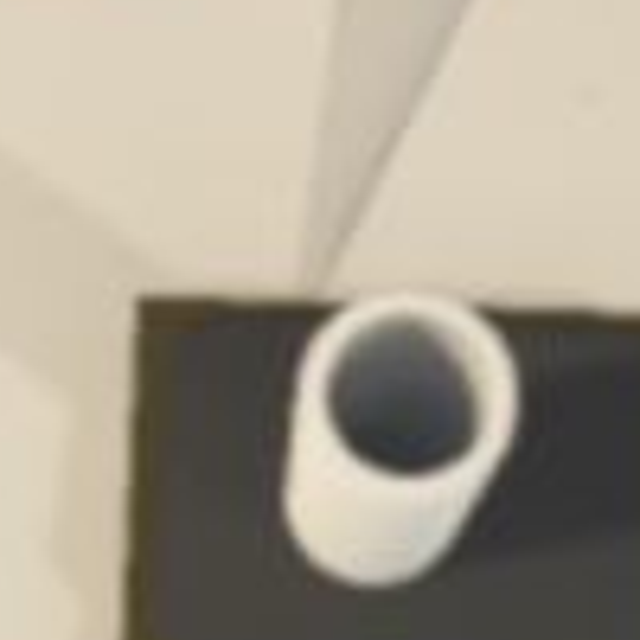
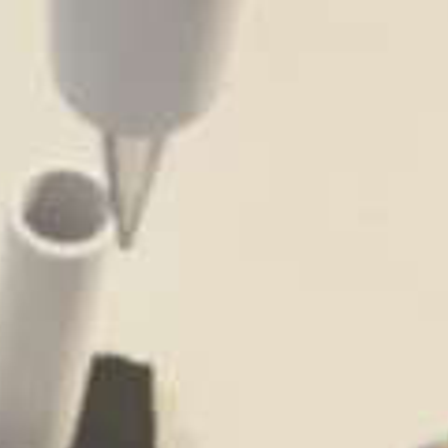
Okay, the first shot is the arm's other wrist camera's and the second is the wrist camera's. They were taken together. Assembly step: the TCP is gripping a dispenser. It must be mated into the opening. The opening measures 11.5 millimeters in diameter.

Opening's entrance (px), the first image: (408, 395)
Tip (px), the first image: (311, 280)
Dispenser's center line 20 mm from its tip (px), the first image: (359, 130)
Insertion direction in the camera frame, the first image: [0.00, 0.17, 0.99]
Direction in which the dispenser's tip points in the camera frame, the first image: [-0.13, 0.44, 0.89]
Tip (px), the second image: (125, 243)
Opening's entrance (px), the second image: (64, 206)
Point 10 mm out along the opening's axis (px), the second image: (73, 155)
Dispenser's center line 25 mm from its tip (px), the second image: (131, 167)
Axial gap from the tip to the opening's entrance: 2.7 mm
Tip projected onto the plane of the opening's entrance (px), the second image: (122, 256)
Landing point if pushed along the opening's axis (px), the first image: (310, 288)

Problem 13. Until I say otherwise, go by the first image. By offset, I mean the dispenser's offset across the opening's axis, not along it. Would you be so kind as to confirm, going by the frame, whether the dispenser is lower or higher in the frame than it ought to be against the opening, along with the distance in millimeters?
Higher, 7.3 mm

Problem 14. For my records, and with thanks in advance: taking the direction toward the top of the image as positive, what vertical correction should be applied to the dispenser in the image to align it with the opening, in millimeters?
-7.3 mm

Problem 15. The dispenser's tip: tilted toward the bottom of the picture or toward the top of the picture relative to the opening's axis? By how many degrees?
Down, 16°

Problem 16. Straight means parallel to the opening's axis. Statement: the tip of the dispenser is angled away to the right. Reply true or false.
false

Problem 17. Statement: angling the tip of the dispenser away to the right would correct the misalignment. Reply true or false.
true
